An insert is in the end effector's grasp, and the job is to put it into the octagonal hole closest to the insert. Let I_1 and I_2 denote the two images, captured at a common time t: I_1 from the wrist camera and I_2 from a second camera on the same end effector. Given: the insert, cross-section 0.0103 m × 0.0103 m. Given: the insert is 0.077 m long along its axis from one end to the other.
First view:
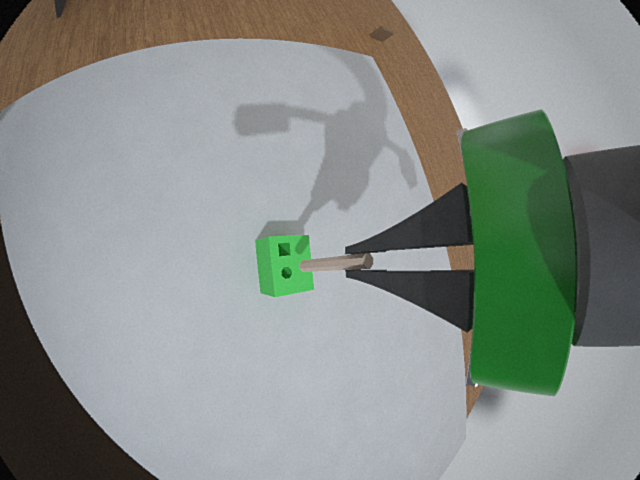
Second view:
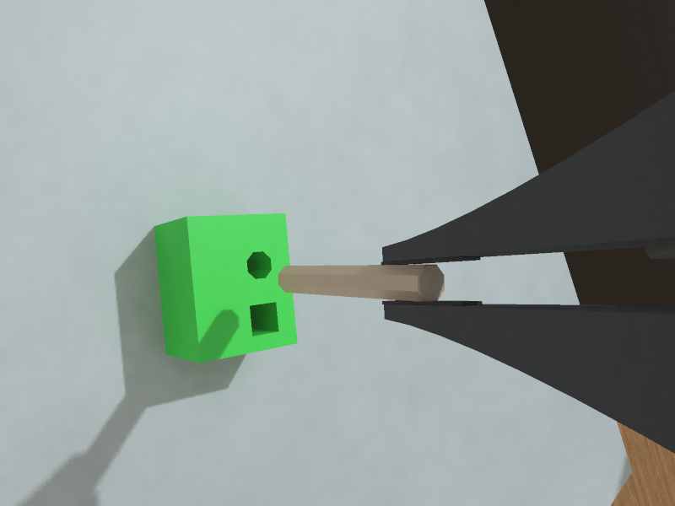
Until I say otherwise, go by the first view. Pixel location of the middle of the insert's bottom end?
[304, 266]

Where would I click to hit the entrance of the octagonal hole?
[286, 272]

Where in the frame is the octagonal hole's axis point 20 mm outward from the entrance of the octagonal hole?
[296, 273]

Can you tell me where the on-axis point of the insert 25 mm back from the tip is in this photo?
[320, 264]

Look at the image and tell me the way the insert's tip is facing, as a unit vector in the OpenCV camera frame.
[-0.61, 0.10, 0.79]

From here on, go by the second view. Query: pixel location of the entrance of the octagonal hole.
[259, 265]

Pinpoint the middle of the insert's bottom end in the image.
[289, 279]

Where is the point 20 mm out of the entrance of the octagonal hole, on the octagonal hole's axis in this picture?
[283, 263]

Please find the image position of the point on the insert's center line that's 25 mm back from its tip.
[325, 280]

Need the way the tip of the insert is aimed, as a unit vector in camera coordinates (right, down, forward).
[-0.58, 0.02, 0.81]

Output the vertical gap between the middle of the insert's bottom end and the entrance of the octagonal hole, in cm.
2.91

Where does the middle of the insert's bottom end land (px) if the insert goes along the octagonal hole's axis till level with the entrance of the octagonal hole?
[253, 280]

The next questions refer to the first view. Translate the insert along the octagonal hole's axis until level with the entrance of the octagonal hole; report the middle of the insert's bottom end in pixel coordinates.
[289, 266]

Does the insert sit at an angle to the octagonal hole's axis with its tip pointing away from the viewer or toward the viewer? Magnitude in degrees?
1° toward

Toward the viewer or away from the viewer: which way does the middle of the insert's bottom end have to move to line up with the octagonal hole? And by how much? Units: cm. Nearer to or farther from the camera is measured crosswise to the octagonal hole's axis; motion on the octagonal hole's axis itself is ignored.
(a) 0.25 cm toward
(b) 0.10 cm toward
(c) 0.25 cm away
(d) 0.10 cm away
a

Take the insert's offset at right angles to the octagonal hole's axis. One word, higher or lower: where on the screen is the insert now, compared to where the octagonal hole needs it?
higher

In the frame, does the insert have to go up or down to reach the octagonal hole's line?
It has to go down in the frame.

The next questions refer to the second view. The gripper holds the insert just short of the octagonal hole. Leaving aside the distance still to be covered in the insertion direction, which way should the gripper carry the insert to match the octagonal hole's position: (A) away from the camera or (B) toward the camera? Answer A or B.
A
